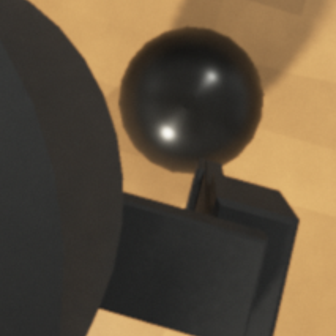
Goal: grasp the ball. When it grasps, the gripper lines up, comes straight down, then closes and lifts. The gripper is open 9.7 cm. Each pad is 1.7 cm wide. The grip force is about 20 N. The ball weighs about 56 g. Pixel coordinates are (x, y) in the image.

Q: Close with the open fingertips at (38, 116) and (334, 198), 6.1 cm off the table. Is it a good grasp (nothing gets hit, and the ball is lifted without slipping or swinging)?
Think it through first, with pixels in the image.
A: Way in: clear.
Between the pads: nothing. They close 0.6 cm short of it.
Answer: No.
